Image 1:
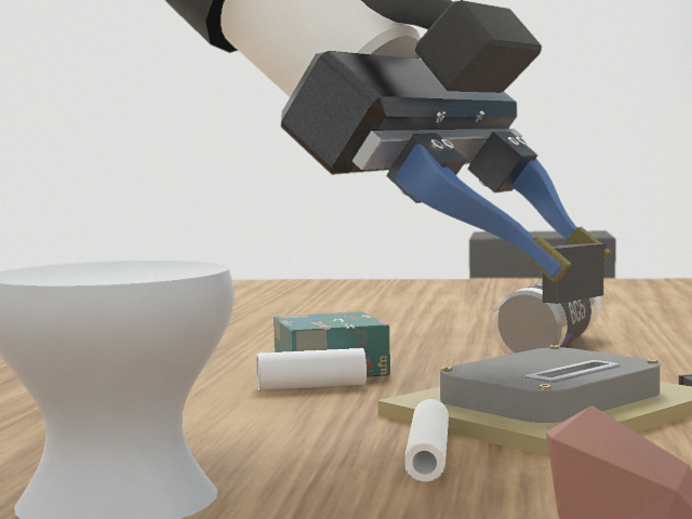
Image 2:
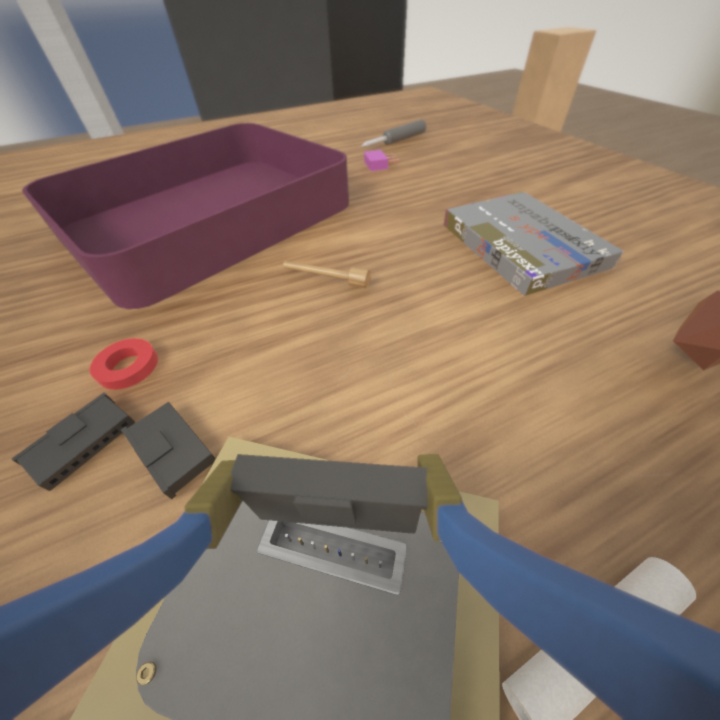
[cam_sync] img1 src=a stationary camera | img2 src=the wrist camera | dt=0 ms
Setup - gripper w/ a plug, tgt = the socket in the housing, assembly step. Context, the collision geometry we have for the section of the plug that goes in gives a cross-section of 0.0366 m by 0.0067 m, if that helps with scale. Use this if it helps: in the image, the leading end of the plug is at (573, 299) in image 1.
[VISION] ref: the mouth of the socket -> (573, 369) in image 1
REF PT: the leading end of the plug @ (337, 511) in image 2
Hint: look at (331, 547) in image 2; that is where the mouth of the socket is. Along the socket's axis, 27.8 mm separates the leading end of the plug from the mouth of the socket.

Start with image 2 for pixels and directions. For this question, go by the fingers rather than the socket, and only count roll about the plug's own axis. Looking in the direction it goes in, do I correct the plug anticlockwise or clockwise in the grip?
anticlockwise
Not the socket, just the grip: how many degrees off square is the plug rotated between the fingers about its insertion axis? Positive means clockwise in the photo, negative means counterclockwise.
7°
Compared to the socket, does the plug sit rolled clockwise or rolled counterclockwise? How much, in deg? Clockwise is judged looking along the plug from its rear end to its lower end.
9 degrees counterclockwise
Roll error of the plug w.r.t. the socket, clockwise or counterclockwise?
Counterclockwise
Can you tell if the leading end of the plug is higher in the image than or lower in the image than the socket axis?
Higher
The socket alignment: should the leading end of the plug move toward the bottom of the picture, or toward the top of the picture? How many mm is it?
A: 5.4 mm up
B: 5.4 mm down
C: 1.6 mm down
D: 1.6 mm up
C
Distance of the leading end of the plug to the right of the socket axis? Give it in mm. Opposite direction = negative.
3.9
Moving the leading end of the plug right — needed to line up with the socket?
No
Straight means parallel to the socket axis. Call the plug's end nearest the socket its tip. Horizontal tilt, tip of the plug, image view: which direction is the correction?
Left
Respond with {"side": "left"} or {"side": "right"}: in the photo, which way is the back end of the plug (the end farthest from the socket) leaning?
{"side": "left"}
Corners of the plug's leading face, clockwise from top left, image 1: (541, 302), (588, 294), (604, 295), (557, 303)
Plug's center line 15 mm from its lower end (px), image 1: (574, 259)
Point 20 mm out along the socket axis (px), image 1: (573, 317)
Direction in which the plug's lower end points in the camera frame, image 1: [0.00, 1.00, 0.07]
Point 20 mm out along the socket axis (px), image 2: (324, 528)
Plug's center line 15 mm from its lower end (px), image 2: (329, 488)
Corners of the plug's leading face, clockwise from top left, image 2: (266, 491), (415, 503), (416, 534), (258, 519)
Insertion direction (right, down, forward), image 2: [0.03, 0.66, 0.75]
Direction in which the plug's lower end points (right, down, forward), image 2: [0.05, 0.65, 0.75]
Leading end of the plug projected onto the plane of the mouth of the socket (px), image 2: (345, 541)
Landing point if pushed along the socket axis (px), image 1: (573, 371)
